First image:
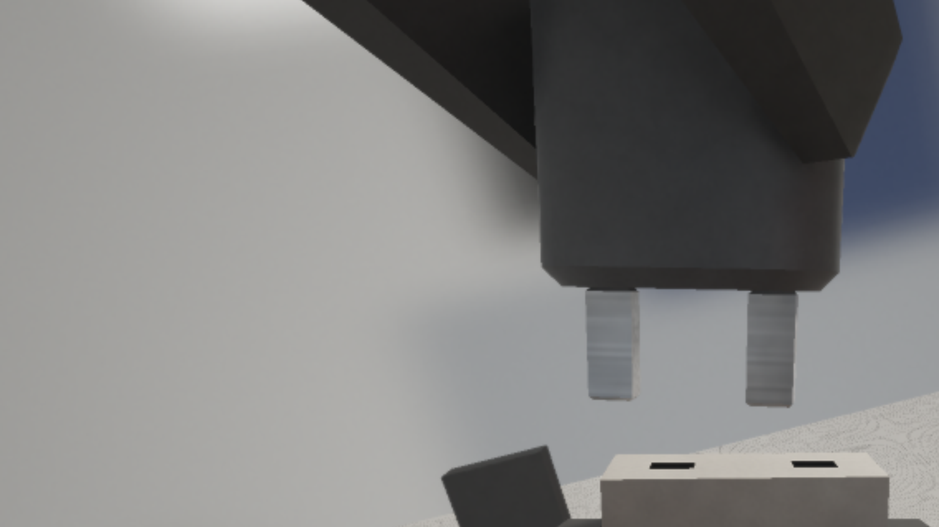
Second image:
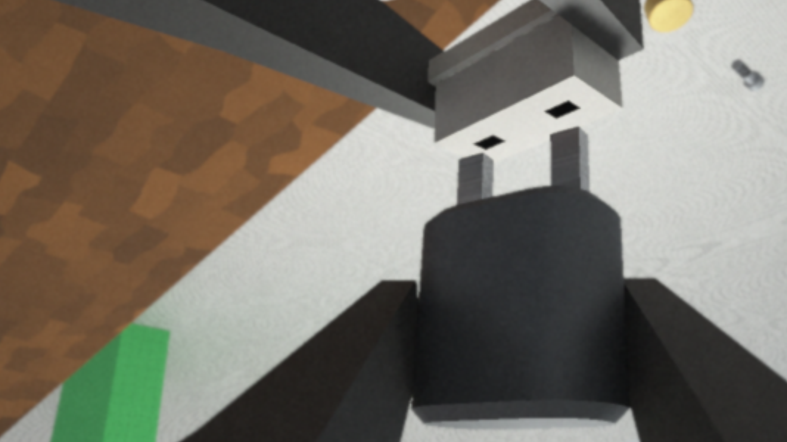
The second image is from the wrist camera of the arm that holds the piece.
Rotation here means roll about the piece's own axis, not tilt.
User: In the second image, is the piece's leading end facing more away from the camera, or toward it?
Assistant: away
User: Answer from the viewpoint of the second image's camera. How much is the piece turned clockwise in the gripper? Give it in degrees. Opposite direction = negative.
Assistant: -31
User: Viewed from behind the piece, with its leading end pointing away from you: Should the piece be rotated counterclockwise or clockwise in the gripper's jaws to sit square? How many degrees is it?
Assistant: clockwise, 31°
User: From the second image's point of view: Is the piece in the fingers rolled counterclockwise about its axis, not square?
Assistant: yes
